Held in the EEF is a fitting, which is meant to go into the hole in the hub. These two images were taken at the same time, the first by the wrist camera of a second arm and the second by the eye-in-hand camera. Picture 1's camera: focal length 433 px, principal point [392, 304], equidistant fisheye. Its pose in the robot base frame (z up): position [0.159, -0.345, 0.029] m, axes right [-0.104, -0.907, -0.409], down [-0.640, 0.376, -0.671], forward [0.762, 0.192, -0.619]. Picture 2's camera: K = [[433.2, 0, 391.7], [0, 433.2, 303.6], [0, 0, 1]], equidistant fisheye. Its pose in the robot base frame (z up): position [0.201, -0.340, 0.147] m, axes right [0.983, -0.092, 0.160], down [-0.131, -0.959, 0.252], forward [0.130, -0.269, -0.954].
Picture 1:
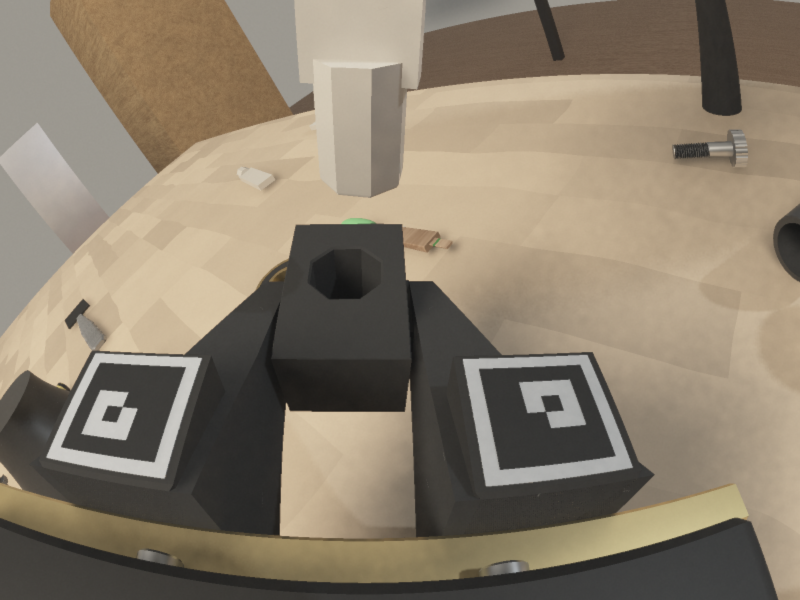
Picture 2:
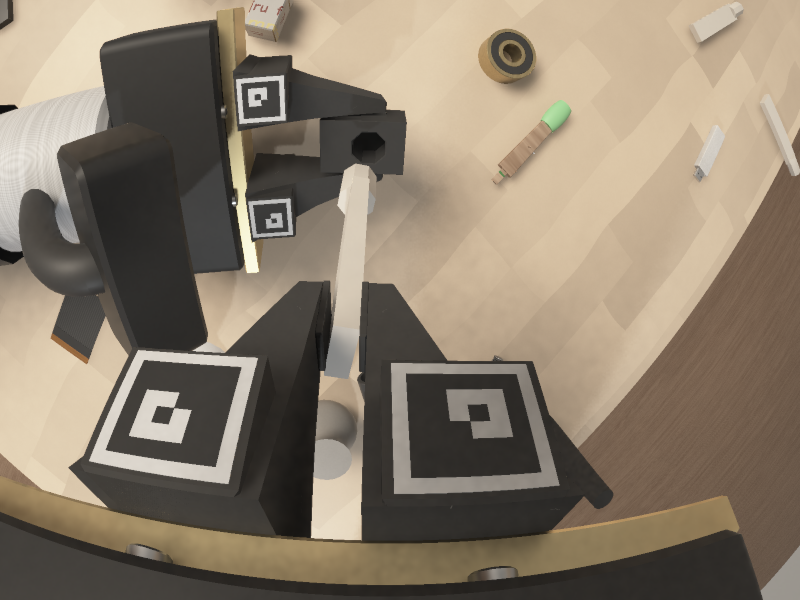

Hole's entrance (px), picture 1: [345, 271]
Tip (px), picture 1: [362, 175]
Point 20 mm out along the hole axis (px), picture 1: [340, 170]
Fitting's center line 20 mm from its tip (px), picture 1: [361, 29]
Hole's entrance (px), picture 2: [368, 148]
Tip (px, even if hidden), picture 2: [359, 178]
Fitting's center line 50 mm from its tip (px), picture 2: [349, 269]
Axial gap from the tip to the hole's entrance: 20.6 mm
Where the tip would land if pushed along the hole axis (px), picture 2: [361, 156]
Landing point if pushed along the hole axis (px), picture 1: [364, 281]
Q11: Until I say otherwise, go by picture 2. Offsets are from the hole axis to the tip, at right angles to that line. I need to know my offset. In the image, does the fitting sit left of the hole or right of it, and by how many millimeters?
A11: Left of it, 2.2 mm
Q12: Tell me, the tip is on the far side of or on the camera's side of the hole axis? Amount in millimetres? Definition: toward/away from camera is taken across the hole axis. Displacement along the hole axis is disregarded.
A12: Far side, 3.3 mm
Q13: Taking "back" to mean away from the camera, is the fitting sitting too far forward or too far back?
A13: too far back
